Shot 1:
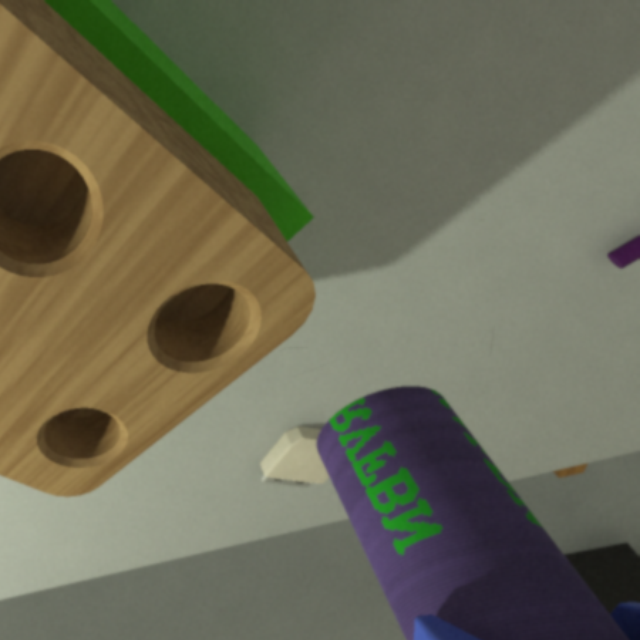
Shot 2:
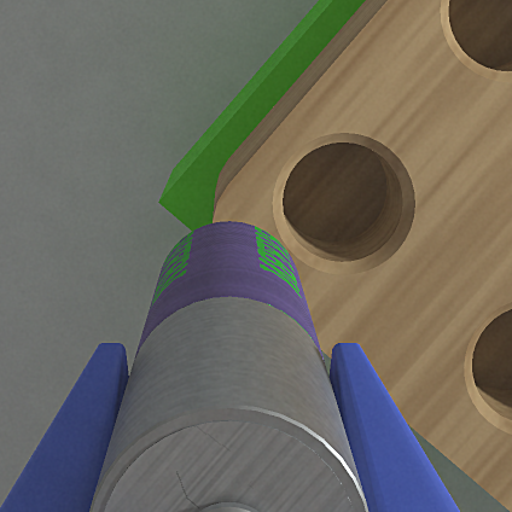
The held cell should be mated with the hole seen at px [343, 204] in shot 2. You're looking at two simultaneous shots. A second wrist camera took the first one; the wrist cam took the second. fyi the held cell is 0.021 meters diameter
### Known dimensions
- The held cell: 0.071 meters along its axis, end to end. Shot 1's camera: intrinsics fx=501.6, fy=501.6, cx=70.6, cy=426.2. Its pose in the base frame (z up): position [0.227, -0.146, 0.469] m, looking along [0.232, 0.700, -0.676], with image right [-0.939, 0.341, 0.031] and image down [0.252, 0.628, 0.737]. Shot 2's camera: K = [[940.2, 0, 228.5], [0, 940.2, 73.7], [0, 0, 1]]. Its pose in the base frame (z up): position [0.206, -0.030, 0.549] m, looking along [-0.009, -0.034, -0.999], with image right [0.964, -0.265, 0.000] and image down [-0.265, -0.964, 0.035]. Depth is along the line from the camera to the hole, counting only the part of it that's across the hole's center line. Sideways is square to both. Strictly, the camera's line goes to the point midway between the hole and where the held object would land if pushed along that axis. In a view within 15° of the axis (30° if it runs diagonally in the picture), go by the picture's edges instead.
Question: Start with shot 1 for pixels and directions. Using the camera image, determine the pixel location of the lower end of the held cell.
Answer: (378, 428)
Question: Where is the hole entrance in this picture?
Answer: (203, 330)
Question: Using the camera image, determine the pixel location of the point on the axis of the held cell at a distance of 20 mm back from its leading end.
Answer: (438, 528)
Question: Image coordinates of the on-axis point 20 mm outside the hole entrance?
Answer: (223, 388)
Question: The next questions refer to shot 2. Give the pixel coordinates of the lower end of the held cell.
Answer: (229, 291)
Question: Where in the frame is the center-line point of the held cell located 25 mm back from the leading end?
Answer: (229, 347)
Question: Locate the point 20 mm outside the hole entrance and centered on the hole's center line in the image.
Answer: (358, 224)
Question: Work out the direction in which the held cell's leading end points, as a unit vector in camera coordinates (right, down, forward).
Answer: [0.00, -0.04, 1.00]
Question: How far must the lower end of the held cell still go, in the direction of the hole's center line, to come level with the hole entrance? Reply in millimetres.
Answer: 39.3 mm
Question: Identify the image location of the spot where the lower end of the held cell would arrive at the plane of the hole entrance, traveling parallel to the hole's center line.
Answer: (229, 236)
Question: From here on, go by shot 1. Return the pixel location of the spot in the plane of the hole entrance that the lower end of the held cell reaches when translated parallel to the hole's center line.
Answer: (301, 300)
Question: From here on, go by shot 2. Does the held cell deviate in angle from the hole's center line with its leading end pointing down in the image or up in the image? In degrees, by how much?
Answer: 0°
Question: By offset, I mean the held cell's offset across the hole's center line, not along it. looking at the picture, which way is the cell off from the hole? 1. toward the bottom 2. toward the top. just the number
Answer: 1
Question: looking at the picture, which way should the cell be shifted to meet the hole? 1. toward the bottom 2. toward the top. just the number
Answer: 2
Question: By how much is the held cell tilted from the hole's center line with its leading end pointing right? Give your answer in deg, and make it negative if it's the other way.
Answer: 0
